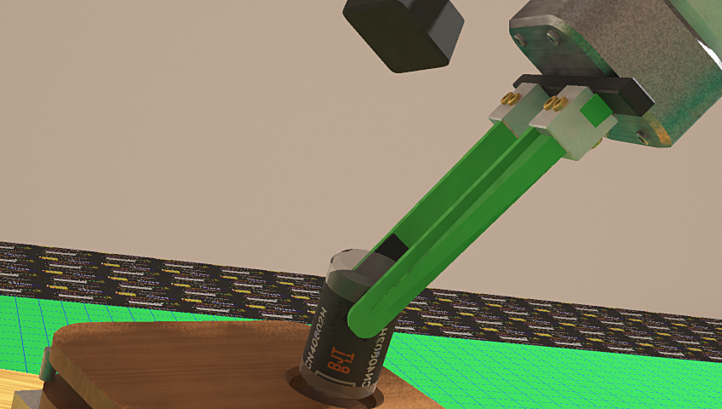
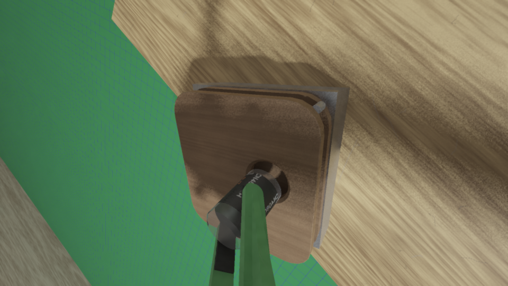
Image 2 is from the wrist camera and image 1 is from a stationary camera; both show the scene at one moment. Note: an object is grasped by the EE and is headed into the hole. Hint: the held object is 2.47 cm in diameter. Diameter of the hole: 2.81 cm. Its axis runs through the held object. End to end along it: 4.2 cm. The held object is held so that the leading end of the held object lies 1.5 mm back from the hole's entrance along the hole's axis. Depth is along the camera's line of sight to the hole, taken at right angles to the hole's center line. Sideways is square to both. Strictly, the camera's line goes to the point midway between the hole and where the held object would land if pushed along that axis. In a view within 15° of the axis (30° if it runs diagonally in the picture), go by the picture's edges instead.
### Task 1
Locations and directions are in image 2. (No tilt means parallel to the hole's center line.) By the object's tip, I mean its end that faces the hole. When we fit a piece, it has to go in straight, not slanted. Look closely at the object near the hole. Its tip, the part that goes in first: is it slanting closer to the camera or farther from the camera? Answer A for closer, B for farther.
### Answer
A

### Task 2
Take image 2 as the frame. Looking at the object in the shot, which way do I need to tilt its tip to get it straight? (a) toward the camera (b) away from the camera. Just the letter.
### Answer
b

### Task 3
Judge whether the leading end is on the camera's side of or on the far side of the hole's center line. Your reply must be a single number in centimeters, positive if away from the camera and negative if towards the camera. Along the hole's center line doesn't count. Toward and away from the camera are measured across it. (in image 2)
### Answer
0.01

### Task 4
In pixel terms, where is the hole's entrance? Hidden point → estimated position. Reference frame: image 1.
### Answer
[334, 386]

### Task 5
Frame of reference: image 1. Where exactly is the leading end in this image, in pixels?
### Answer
[335, 382]

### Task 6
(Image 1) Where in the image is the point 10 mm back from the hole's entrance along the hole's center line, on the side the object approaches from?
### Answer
[342, 357]

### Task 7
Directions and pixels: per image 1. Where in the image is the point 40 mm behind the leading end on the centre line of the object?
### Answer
[370, 269]

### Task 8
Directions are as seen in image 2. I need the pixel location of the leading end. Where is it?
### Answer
[265, 183]

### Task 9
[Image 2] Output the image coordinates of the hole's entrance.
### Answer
[266, 182]

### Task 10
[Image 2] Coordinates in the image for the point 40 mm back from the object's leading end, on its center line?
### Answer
[224, 230]

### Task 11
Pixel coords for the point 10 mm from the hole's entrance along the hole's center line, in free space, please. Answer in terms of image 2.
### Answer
[258, 190]

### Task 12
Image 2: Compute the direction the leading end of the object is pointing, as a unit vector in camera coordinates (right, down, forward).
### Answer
[0.56, -0.46, 0.69]

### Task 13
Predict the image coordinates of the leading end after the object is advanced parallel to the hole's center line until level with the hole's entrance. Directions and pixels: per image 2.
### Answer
[266, 182]

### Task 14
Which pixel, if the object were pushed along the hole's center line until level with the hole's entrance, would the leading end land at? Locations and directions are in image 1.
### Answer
[334, 386]
